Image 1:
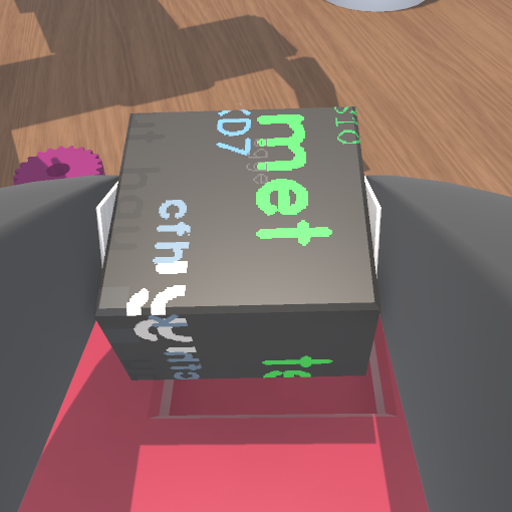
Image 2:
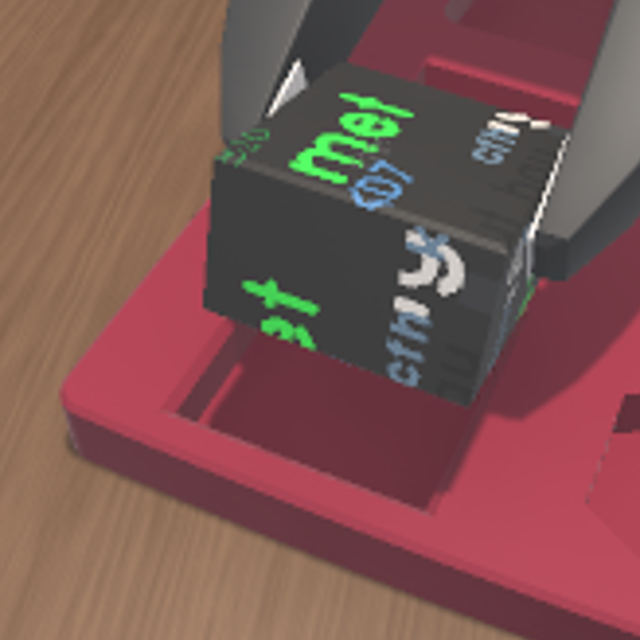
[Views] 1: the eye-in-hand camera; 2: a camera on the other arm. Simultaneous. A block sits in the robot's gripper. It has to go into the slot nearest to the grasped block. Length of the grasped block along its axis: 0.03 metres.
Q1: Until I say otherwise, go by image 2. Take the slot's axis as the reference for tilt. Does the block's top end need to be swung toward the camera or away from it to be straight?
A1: The top end needs to be swung toward the camera.
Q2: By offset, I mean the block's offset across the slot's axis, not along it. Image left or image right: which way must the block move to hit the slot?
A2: Image left
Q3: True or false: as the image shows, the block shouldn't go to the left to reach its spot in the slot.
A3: False
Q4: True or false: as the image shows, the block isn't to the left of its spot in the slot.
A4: True
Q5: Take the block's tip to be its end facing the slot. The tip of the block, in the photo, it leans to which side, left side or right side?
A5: left
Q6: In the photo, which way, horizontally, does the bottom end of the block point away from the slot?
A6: Left
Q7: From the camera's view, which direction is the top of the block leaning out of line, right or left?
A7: Right
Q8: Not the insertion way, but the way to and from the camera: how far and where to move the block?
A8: 0.8 mm closer to the camera
